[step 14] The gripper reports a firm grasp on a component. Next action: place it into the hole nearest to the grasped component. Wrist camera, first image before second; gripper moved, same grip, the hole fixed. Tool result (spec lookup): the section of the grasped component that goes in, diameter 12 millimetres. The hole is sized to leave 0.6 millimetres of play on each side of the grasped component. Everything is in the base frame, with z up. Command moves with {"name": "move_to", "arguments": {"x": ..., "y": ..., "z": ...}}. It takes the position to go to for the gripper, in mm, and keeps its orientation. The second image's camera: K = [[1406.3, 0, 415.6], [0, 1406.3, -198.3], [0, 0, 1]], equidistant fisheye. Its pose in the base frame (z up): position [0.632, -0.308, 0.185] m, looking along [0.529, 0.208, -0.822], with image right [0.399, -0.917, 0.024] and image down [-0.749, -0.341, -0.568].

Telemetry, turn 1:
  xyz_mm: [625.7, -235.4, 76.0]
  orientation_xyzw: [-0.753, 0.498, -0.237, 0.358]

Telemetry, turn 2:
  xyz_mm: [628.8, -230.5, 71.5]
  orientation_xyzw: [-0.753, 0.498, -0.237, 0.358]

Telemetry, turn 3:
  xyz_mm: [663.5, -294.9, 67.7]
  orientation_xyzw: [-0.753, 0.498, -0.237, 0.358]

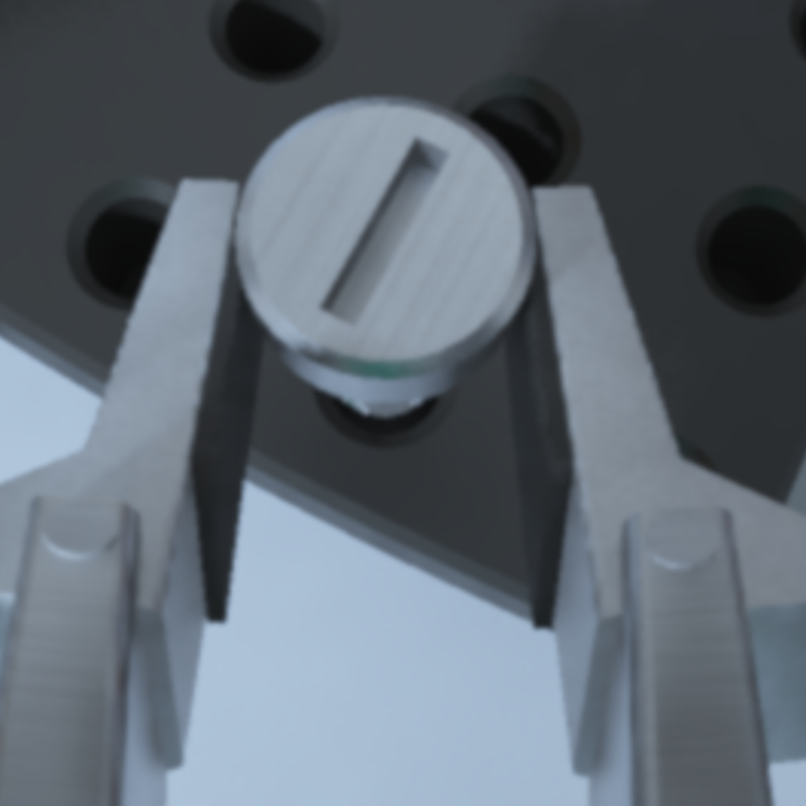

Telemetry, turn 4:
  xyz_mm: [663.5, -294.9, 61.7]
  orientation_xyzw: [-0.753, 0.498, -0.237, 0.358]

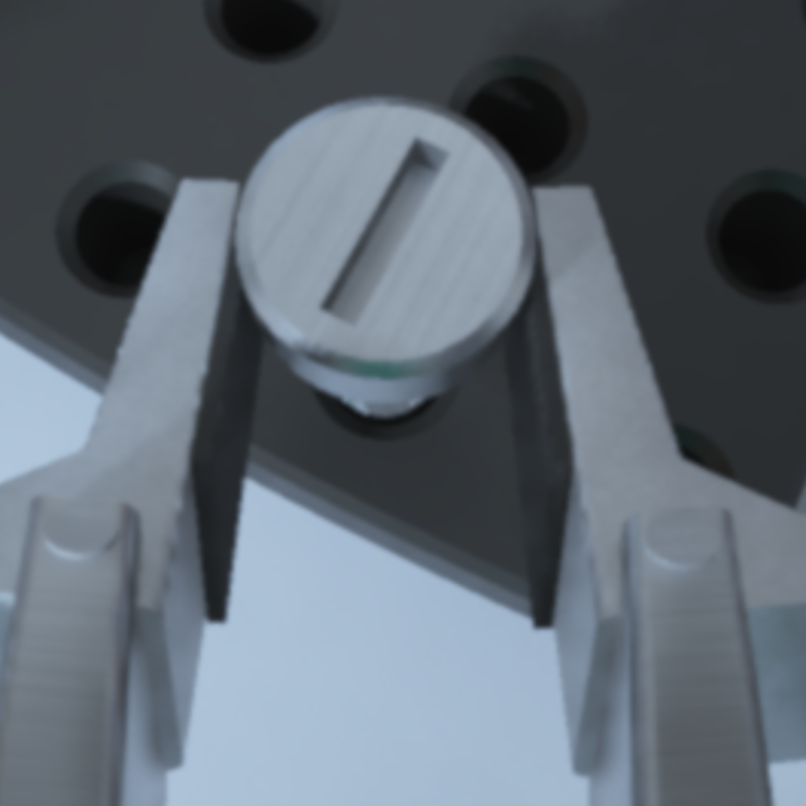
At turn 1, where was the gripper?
[625.7, -235.4, 76.0]
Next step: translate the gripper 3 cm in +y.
{"name": "move_to", "arguments": {"x": 663.5, "y": -264.9, "z": 61.7}}
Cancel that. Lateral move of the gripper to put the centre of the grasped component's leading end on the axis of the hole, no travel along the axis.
{"name": "move_to", "arguments": {"x": 663.8, "y": -295.0, "z": 61.7}}
